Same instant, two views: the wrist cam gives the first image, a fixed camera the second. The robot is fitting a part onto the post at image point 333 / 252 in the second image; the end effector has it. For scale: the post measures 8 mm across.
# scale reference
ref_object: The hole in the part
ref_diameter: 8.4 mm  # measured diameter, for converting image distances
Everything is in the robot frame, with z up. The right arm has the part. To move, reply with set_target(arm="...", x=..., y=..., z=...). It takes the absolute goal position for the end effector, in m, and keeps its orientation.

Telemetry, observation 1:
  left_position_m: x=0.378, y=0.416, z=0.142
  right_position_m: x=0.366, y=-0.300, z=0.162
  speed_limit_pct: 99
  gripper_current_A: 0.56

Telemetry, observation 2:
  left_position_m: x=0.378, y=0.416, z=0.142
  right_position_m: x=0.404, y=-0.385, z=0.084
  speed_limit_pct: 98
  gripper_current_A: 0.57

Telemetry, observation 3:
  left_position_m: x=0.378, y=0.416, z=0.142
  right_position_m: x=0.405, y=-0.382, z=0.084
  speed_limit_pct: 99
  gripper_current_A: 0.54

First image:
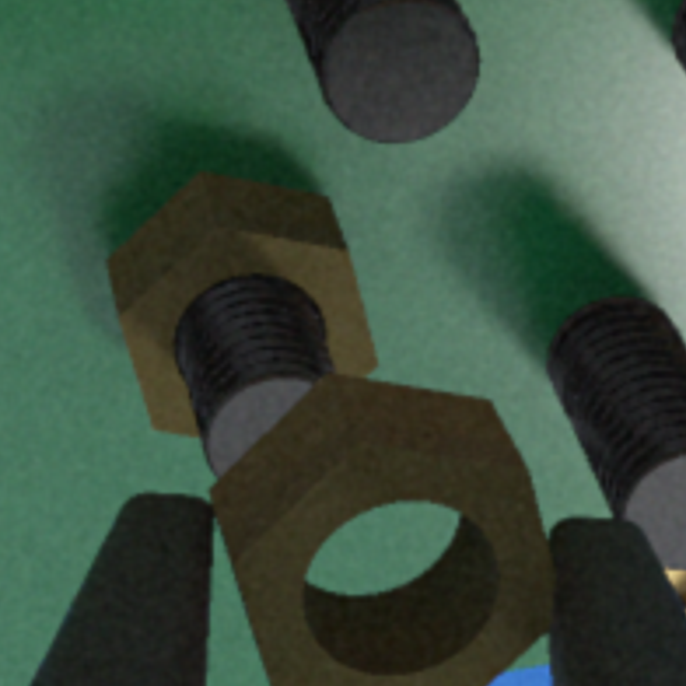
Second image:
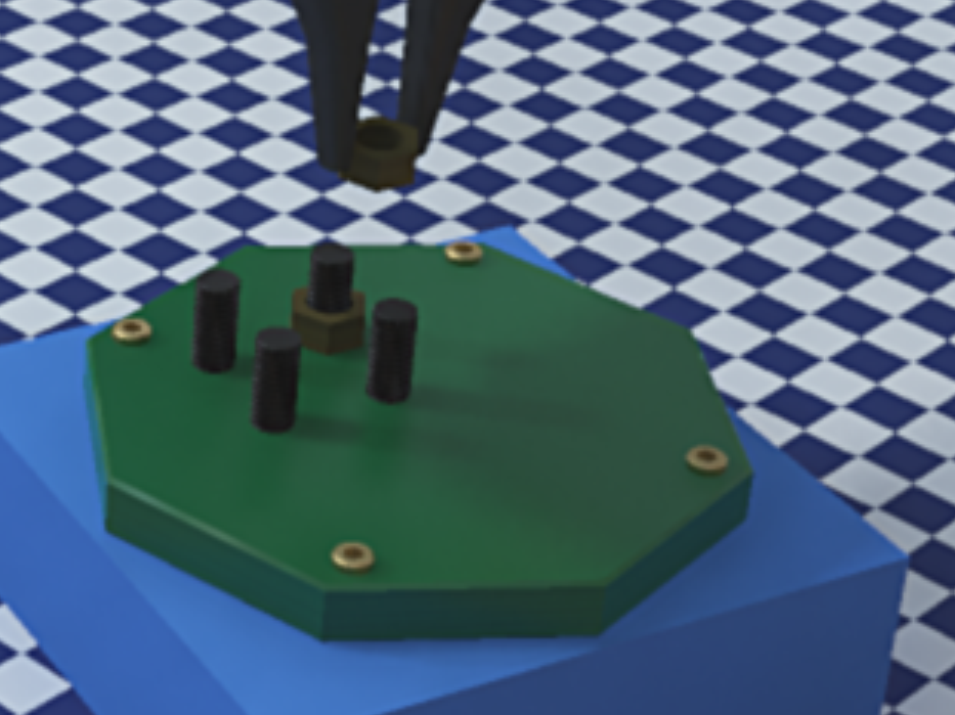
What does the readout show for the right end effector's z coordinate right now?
0.084 m
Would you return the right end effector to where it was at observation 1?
set_target(arm="right", x=0.366, y=-0.300, z=0.162)
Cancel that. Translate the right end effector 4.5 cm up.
set_target(arm="right", x=0.405, y=-0.382, z=0.129)
